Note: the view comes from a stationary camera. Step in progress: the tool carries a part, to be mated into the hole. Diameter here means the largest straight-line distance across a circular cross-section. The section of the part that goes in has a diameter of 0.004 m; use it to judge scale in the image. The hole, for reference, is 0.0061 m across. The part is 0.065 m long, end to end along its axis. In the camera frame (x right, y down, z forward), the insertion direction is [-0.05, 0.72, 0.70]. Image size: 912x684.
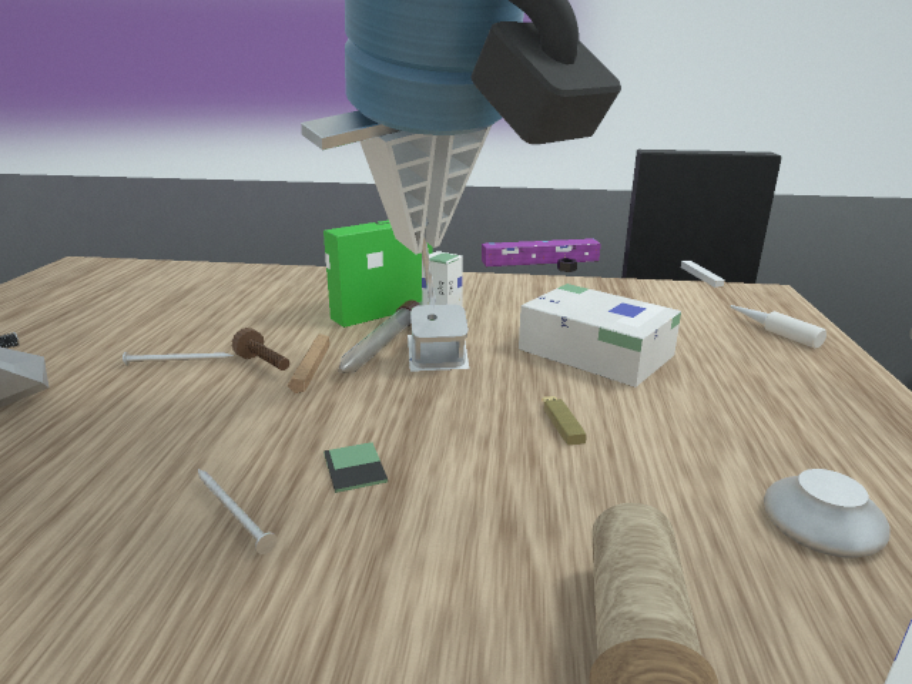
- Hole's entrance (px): (432, 317)
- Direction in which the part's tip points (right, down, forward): [0.08, 0.65, 0.76]
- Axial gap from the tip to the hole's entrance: 7.6 mm
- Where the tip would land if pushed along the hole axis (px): (433, 317)
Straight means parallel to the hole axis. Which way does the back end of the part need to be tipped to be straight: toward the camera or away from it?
The back end needs to be tipped away from the camera.
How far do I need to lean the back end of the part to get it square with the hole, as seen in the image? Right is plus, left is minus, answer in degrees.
7°
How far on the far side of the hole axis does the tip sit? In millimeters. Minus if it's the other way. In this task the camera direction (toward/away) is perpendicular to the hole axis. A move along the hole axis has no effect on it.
0.1
